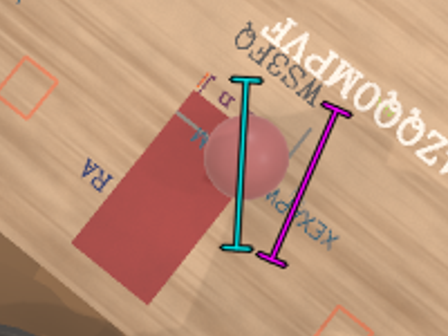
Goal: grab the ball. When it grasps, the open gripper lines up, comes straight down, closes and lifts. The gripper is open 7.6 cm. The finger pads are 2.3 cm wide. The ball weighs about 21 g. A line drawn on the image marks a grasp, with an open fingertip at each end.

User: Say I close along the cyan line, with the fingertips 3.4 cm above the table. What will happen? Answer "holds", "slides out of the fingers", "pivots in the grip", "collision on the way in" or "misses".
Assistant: slides out of the fingers
